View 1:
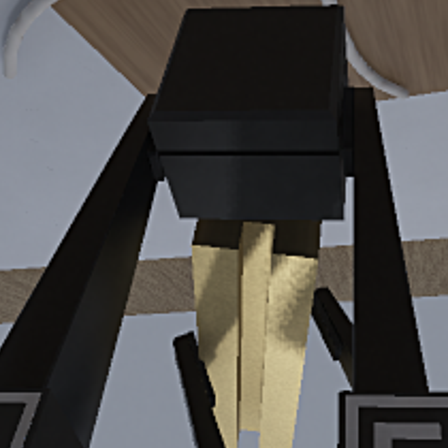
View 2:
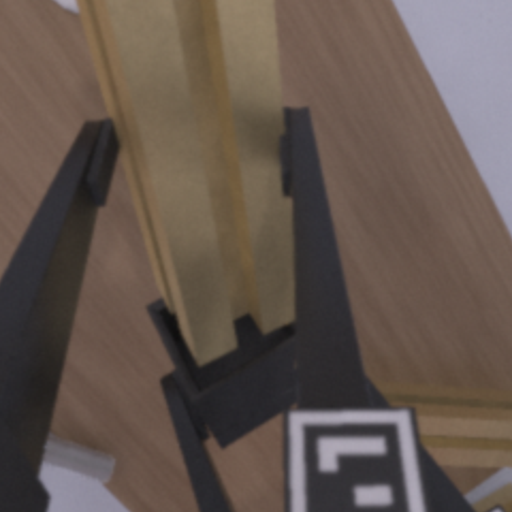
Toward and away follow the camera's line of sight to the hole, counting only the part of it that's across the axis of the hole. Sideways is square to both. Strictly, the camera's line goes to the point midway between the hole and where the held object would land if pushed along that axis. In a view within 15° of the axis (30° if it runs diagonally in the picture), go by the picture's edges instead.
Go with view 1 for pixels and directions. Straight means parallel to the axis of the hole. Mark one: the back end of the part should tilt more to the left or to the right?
right

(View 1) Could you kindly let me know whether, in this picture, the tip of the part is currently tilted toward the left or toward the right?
The tip is tilted toward the right.

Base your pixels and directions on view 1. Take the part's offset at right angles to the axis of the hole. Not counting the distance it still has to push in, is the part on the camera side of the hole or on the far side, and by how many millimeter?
On the camera side, 3 mm.

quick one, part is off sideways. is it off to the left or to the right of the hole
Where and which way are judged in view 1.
to the left

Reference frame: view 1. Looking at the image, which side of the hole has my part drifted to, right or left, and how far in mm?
Left, 4 mm

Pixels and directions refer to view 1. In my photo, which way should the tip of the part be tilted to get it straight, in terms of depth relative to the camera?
Away from the camera

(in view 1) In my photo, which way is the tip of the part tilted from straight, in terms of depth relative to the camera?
Toward the camera

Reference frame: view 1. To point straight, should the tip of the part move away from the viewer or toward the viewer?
away
